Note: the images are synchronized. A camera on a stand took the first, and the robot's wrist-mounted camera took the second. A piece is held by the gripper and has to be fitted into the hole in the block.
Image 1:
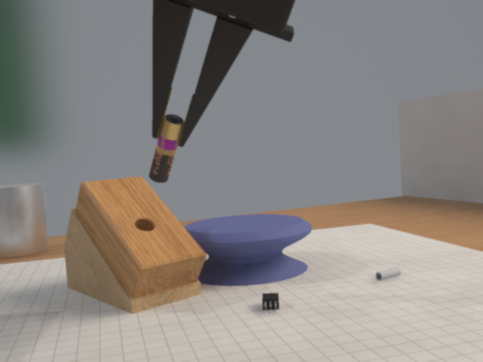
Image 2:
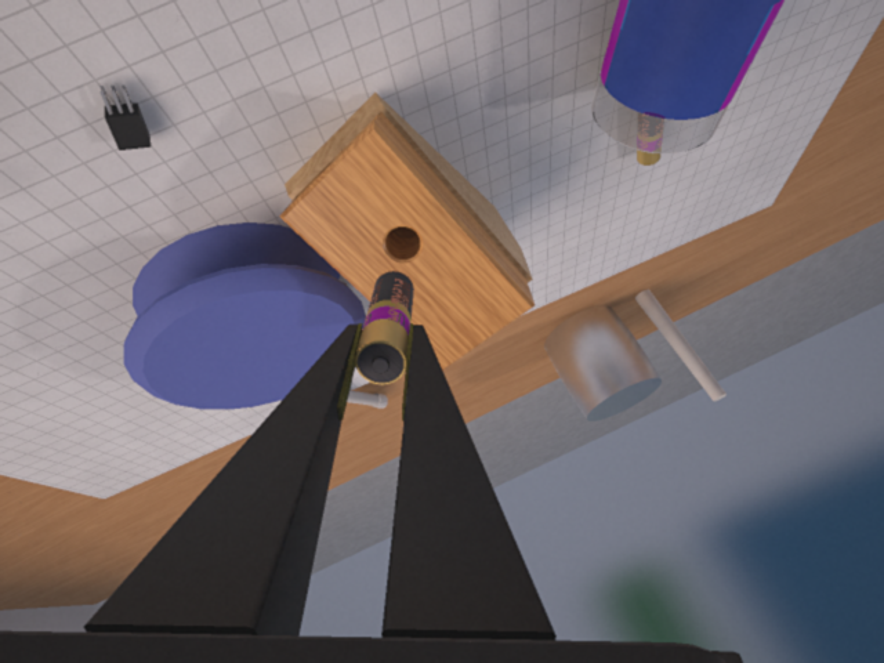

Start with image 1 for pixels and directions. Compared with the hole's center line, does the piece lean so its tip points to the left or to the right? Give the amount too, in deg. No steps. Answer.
0°
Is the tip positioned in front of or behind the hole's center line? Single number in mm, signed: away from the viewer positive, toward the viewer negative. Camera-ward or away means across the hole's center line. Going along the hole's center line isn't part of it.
-0.3
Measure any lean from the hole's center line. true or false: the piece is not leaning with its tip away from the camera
false
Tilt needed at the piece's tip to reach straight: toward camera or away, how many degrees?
Toward, 3°
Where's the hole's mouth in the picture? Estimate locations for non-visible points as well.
(144, 224)
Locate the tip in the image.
(158, 177)
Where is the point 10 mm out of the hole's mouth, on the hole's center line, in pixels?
(147, 213)
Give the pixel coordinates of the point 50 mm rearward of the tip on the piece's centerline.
(174, 118)
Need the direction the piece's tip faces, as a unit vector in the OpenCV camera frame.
[-0.30, 0.80, 0.52]
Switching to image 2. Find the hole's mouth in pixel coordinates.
(402, 244)
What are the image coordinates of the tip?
(394, 289)
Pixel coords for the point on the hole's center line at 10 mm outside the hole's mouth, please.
(401, 253)
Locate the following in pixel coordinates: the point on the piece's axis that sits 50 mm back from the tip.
(380, 363)
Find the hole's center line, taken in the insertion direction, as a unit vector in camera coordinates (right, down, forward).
[0.01, -0.51, 0.86]
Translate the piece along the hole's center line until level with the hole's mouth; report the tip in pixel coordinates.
(401, 243)
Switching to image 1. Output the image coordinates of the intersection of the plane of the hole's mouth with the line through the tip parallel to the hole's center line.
(145, 224)
